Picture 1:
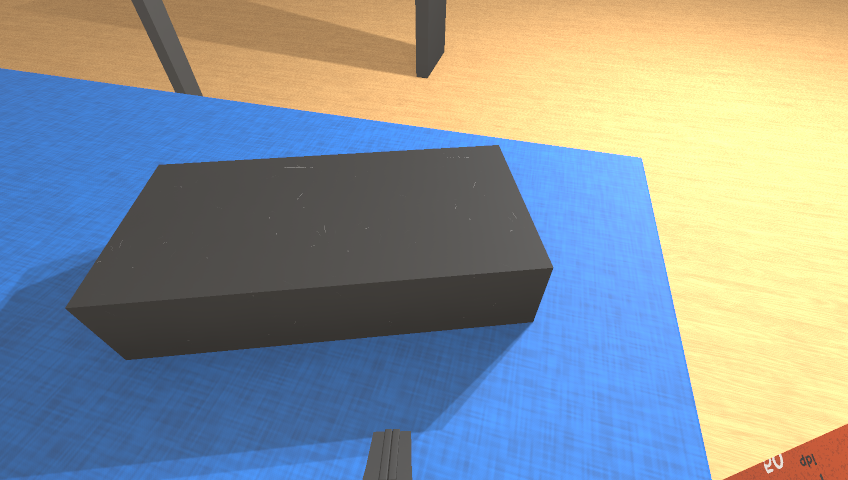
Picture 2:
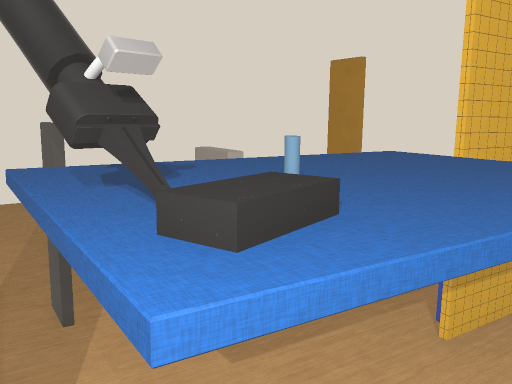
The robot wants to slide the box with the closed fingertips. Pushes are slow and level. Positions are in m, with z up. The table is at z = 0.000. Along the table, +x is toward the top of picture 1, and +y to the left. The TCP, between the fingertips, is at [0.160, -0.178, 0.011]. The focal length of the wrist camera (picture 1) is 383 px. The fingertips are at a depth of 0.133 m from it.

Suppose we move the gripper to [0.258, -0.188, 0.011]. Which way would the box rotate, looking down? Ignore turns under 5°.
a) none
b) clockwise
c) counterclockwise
c
